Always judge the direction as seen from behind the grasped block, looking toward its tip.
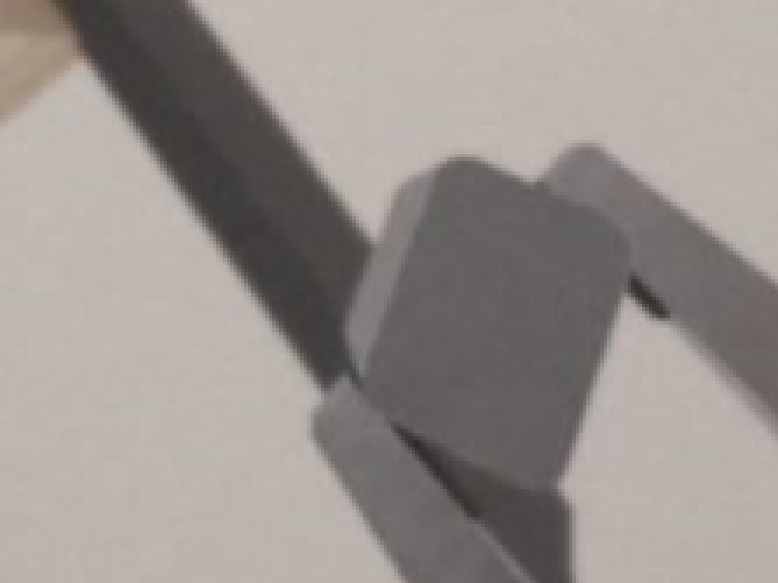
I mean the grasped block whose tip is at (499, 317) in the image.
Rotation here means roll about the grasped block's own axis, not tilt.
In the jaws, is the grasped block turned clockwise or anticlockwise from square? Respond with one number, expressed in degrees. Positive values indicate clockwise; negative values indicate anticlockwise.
24
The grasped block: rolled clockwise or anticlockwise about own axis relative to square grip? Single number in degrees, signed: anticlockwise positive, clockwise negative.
-24
